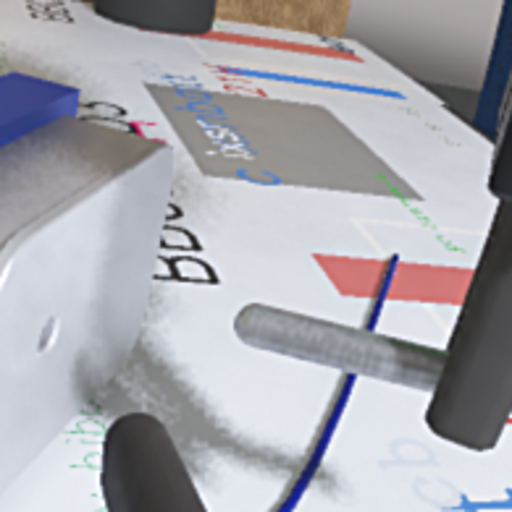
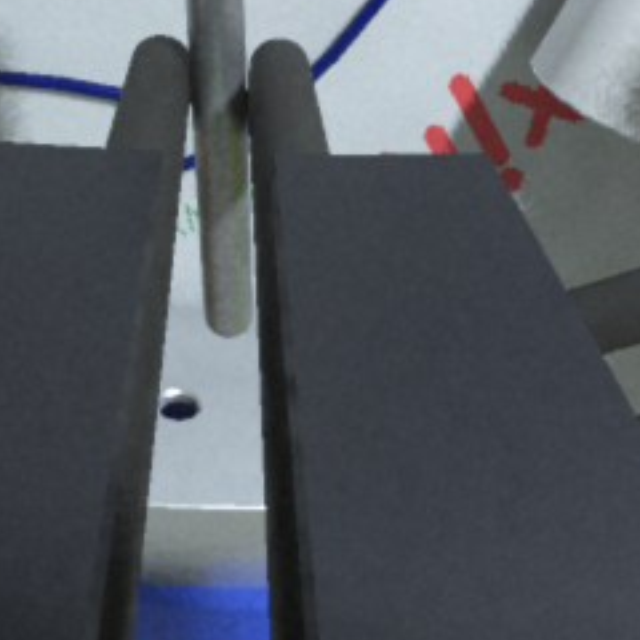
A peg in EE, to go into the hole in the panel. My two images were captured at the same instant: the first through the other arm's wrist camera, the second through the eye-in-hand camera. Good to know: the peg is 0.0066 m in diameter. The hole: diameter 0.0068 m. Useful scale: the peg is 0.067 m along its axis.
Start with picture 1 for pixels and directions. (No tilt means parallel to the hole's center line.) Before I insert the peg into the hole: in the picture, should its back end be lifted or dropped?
Dropped

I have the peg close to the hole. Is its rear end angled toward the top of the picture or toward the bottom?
Top

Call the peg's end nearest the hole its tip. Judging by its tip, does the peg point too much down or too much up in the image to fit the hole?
down

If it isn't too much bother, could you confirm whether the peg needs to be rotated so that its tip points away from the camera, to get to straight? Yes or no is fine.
Yes

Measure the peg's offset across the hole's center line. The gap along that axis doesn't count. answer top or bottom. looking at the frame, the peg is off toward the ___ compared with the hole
top

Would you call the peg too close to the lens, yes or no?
Yes

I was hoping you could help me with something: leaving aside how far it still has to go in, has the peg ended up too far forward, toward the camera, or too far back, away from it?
forward

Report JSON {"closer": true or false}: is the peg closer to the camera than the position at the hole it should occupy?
{"closer": true}
